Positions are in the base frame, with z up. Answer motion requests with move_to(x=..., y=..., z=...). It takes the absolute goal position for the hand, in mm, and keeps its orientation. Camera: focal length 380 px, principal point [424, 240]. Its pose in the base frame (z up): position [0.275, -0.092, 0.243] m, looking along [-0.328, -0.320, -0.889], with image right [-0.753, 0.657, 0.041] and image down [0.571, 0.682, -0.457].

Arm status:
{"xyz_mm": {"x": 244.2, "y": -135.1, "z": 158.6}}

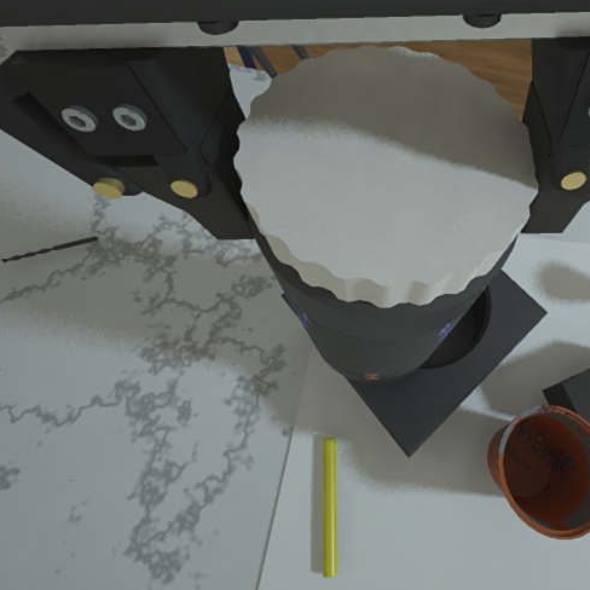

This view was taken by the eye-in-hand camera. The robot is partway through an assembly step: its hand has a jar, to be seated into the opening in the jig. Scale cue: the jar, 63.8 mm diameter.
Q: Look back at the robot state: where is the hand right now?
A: {"x": 244.2, "y": -135.1, "z": 158.6}
